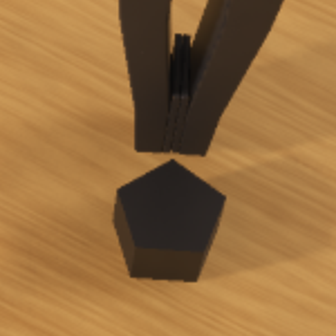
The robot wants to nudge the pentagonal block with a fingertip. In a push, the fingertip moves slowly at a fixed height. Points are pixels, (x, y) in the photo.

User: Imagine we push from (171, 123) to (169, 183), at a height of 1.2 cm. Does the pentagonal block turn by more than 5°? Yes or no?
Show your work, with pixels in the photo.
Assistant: In the photo, it goes mostly down.
The center of mass is at (168, 224).
The push's line passes through the center of mass.
Pushing down, through the center of mass, slides it with almost no turn.
Answer: No
